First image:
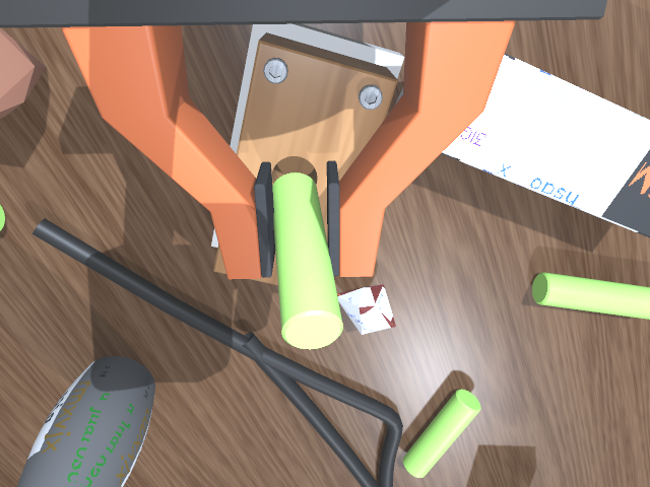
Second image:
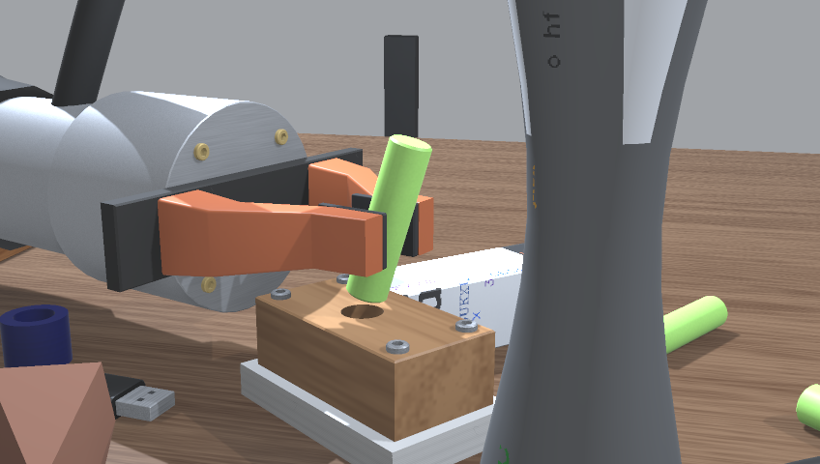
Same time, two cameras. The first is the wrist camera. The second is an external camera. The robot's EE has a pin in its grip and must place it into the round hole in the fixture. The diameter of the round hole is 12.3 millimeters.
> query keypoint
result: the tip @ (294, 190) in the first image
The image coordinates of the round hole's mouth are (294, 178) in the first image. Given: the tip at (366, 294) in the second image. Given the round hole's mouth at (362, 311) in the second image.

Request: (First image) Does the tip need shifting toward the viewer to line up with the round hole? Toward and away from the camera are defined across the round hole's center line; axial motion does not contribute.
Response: yes
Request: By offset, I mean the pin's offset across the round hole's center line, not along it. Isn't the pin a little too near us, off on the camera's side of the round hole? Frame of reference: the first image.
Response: No
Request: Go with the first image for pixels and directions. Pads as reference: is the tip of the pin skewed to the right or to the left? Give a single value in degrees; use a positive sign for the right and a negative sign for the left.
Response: -6
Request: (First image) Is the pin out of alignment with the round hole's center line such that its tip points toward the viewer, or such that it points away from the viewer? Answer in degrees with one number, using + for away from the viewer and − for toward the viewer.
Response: -15
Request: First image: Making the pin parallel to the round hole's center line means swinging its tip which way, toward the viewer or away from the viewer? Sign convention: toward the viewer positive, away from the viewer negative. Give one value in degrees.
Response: -15
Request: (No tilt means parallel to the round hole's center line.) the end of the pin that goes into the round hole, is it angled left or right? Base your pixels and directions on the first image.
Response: left
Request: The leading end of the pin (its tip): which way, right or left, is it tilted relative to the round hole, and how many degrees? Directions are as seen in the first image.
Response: Left, 8°
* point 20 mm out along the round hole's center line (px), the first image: (291, 208)
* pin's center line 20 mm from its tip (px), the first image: (300, 242)
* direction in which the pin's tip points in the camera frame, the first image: [-0.13, -0.68, 0.72]
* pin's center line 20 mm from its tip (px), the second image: (385, 229)
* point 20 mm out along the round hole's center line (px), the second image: (361, 243)
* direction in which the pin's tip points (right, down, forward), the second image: [-0.28, 0.91, 0.30]
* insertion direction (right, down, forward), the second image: [0.00, 0.97, 0.25]
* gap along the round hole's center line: 0.5 cm
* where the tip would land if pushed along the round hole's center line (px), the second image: (366, 312)
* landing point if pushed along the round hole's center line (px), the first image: (294, 183)
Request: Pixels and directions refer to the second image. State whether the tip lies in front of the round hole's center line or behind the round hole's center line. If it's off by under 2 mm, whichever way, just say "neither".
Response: neither
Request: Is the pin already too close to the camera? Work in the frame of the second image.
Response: Yes
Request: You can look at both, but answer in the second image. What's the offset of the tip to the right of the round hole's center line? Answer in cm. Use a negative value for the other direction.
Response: 0.1
